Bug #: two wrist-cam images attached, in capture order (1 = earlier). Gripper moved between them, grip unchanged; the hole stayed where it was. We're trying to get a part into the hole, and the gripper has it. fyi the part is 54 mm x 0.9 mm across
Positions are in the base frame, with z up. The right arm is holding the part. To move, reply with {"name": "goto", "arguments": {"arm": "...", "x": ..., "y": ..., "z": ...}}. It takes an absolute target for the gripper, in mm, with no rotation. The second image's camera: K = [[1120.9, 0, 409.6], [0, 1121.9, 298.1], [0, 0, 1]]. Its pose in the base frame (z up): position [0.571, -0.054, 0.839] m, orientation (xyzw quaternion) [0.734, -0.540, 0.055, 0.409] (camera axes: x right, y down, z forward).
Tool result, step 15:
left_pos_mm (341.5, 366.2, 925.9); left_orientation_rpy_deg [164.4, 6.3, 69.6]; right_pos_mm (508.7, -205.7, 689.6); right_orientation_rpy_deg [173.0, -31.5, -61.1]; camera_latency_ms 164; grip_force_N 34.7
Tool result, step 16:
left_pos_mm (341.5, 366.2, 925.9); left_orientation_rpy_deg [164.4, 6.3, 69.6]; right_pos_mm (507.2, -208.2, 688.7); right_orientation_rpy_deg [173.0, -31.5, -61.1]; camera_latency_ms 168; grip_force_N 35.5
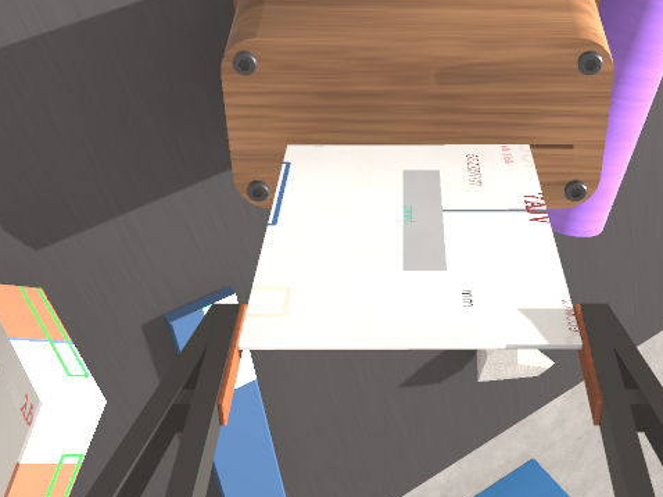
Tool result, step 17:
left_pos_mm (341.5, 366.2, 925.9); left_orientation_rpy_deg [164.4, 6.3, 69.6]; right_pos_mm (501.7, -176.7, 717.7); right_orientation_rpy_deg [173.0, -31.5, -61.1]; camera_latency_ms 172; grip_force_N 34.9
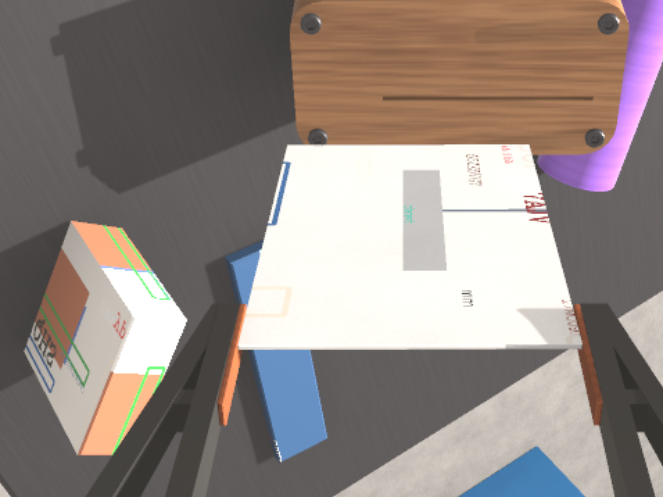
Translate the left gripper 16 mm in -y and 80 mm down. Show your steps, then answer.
Now at (341.5, 366.2, 925.9)
Move by (0.0, -16.0, -80.0)
x: 341.5 + 0.0 = 341.5
y: 366.2 - 16.0 = 350.2
z: 925.9 - 80.0 = 845.9
So: {"name": "goto", "arguments": {"arm": "left", "x": 341.5, "y": 350.2, "z": 845.9}}
